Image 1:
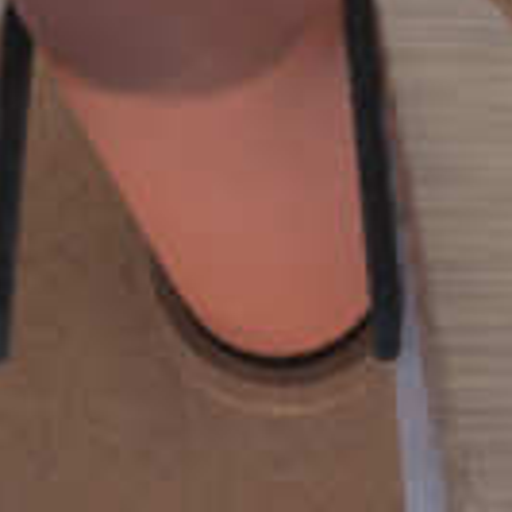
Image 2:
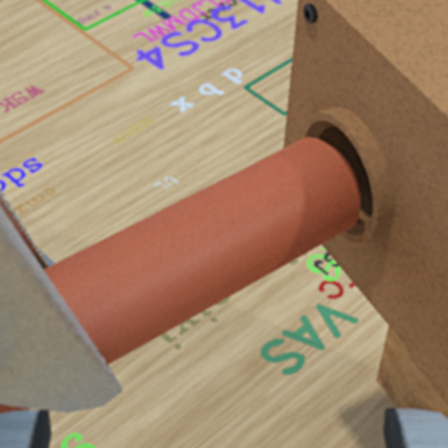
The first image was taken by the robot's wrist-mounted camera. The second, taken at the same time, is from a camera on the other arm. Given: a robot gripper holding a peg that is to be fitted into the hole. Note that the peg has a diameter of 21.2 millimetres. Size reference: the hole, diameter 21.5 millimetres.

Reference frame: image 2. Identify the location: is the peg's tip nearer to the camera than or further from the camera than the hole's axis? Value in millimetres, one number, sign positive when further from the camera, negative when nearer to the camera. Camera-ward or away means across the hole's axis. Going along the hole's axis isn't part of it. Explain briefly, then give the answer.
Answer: Image 2: leading end at (332, 180), hole at (337, 178)
Image 1: leading end at (280, 243), hole at (280, 247)
Let g be the gap along the axis, d the offset away from image 2's camera, and s the offset downward in image 2
s ≈ 0.0 mm
In image 2 it looks 1.1 mm out along the axis: 0.89 g + 0.46 d = 1.1
In image 1 it looks 0.3 mm out along the axis: 0.25 g + 0.84 d + 0.48 s = 0.3
Solving: g = 1.2 mm, d = 0.0 mm
So: 0.0

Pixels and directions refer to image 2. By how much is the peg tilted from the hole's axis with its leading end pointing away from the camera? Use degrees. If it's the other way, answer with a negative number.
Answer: 5

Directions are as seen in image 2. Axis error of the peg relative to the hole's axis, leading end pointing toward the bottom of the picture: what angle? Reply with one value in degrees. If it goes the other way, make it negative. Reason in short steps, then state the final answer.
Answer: Leading end at (332, 180)
50 mm back along its center line: (133, 286)
If it were straight, that would be at (116, 264)
The difference has a component of 26.4 px toward the bottom of the picture
At about 5.23 px/mm, that's 26.4 / 5.23 = 5.0 mm
Its back end leans asin(5.0 / 50) = 6° that way, so its leading end points toward the top of the picture
So: -6
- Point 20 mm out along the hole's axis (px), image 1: (288, 186)
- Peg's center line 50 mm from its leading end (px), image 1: (216, 71)
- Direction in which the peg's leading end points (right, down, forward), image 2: [0.80, -0.42, 0.43]
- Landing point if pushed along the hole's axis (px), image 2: (337, 178)
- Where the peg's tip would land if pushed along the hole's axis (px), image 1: (280, 247)
